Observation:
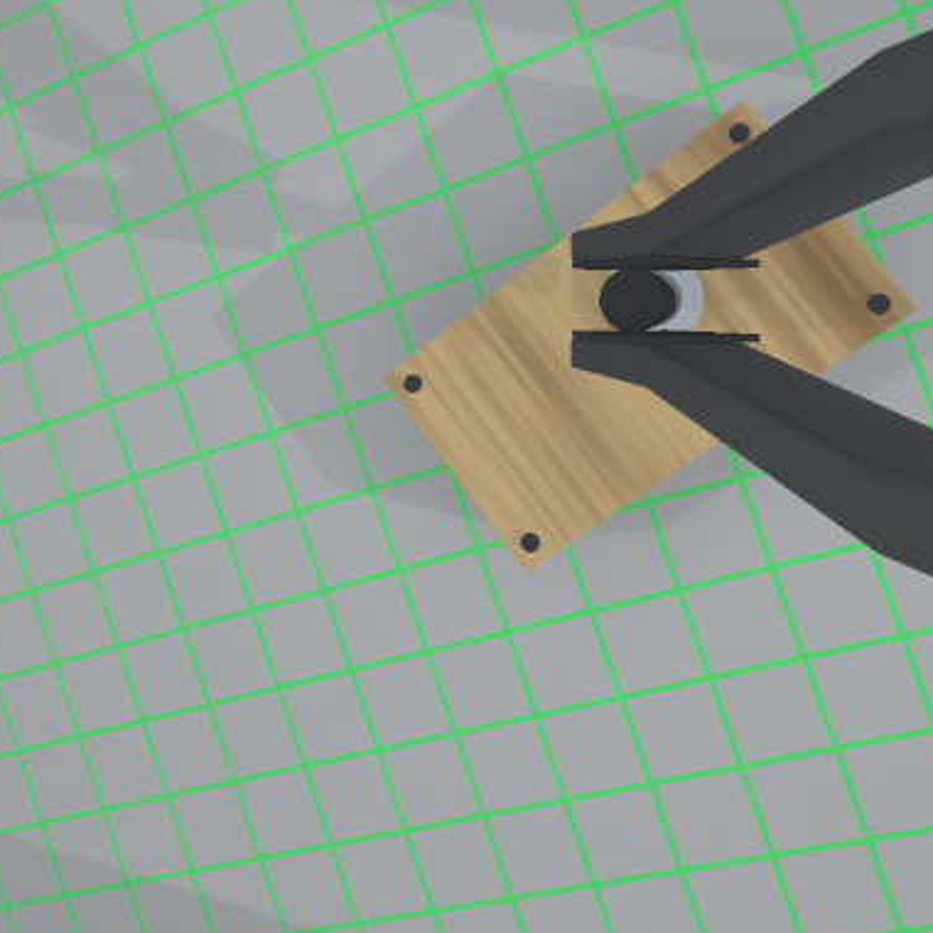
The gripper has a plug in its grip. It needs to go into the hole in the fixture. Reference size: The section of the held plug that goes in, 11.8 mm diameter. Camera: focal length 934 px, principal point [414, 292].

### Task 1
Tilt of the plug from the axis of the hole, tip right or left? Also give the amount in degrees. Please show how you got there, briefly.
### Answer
Tip at [654, 300]
20 mm back along its center line: [637, 300]
If it were straight, that would be at [653, 306]
The difference has a component of 16.2 px left
At about 5.2 px/mm, that's 16.2 / 5.2 = 3.1 mm
Its tail end leans asin(3.1 / 20) = 9° that way, so its tip points right
=> right, 9°
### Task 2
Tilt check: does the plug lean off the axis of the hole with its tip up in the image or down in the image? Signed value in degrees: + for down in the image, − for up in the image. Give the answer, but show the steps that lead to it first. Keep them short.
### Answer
Tip at [654, 300]
20 mm back along its center line: [637, 300]
If it were straight, that would be at [653, 306]
The difference has a component of 6.3 px up in the image
At about 5.04 px/mm, that's 6.3 / 5.04 = 1.2 mm
Its tail end leans asin(1.2 / 20) = 3° that way, so its tip points down in the image
=> +3
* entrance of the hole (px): [653, 298]
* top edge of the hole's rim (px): [653, 270]
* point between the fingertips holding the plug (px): [619, 300]
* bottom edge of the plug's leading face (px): [654, 322]
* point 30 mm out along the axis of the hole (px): [651, 307]
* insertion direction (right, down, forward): [0.26, -0.06, 0.96]
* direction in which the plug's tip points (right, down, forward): [0.40, 0.01, 0.92]
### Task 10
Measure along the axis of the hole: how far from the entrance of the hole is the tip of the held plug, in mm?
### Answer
Can't tell exactly when looking along the axis: about 0 to 20 mm. A look from the side would help.
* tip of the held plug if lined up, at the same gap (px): [652, 300]
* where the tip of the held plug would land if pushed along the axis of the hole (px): [654, 298]
